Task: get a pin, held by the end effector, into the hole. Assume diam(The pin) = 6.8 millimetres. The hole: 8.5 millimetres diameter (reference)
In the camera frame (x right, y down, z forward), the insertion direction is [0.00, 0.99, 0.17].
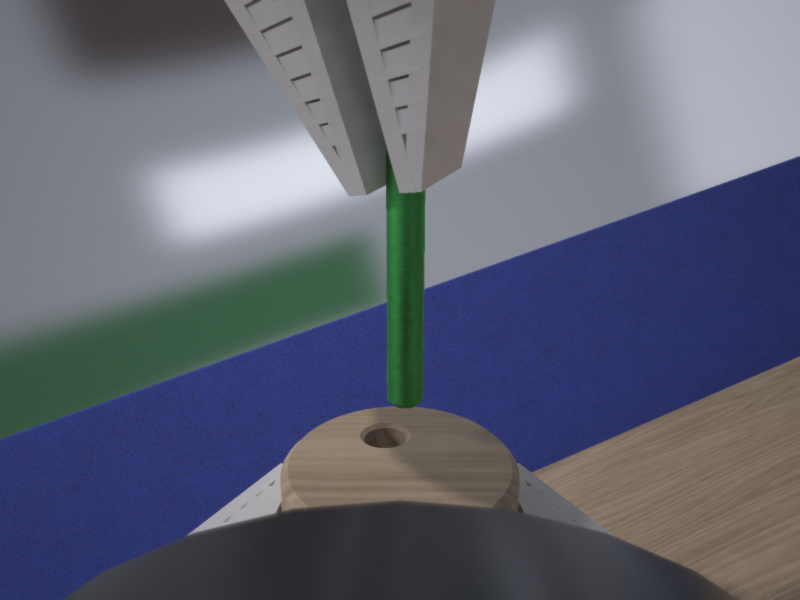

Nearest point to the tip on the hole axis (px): (385, 398)
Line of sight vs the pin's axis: 66 degrees
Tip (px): (405, 403)
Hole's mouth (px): (385, 434)
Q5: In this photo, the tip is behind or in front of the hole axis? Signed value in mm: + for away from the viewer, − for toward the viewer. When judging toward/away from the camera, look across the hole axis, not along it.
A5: -2.3
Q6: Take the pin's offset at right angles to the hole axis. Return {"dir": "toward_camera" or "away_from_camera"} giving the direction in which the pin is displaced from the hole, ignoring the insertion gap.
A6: {"dir": "toward_camera"}
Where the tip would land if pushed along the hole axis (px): (405, 440)
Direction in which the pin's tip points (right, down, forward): [0.00, 0.99, 0.17]
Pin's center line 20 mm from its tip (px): (405, 299)
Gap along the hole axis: 7.6 mm
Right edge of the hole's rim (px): (406, 434)
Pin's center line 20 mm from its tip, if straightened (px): (405, 299)
